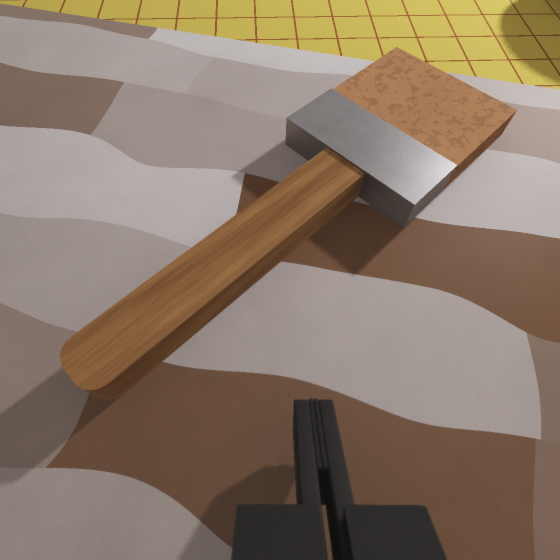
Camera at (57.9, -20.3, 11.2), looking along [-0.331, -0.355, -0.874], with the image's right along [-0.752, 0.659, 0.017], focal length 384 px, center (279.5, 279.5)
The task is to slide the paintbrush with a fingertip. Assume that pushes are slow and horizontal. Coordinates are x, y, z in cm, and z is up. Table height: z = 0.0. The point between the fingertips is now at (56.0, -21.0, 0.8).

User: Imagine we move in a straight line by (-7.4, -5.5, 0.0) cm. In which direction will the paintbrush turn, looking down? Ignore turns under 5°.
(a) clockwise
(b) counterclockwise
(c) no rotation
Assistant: c
